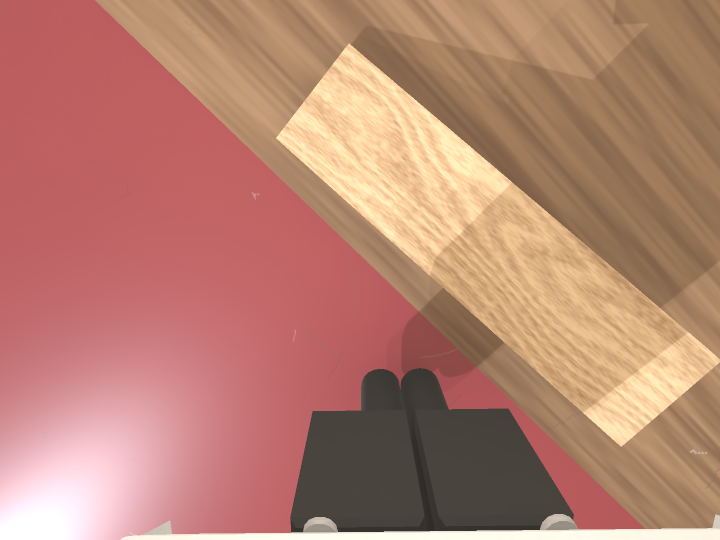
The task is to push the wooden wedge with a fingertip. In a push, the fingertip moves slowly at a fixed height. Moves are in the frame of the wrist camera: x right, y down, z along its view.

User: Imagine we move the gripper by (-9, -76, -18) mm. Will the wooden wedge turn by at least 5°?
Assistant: Yes

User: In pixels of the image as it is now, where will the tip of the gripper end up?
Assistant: (372, 126)
